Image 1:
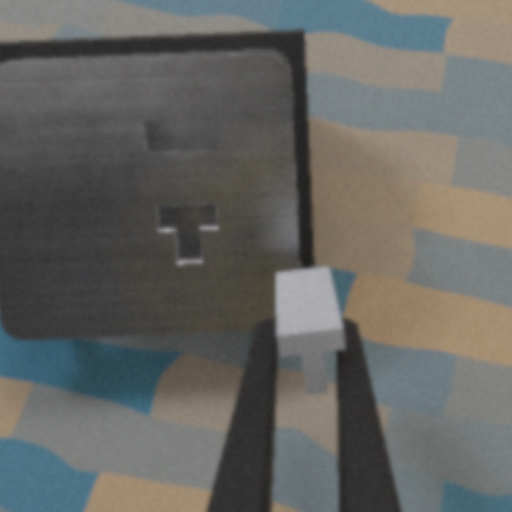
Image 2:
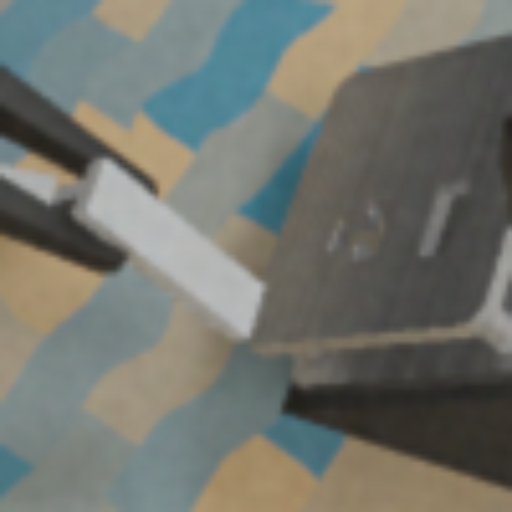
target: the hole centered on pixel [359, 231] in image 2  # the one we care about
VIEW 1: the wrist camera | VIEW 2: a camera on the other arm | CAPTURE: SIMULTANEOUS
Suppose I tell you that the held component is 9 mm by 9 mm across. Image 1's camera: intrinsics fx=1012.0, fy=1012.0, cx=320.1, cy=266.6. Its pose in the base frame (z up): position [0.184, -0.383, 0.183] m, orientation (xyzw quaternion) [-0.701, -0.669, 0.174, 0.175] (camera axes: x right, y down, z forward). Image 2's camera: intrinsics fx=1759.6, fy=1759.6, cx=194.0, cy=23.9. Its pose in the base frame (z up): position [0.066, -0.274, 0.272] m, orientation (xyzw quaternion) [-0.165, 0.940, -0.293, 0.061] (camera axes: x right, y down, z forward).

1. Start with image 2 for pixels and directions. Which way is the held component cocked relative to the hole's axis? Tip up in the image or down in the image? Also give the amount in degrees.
0°
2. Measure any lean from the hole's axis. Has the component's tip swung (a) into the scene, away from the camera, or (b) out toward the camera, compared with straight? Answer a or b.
a
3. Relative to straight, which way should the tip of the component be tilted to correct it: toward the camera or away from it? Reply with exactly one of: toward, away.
toward
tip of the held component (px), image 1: (305, 295)
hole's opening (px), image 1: (187, 233)
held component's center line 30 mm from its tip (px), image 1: (312, 350)
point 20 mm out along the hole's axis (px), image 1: (174, 263)
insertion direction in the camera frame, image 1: [-0.02, -0.26, 0.96]
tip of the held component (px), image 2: (234, 315)
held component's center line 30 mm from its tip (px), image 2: (100, 209)
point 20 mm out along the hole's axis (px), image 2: (277, 158)
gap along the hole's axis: 9.6 mm
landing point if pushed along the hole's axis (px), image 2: (275, 348)
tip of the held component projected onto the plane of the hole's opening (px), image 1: (304, 279)
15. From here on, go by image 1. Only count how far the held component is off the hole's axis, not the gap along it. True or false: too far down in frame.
True
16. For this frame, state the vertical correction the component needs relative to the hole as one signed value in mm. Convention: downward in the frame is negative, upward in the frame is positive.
+8.6 mm
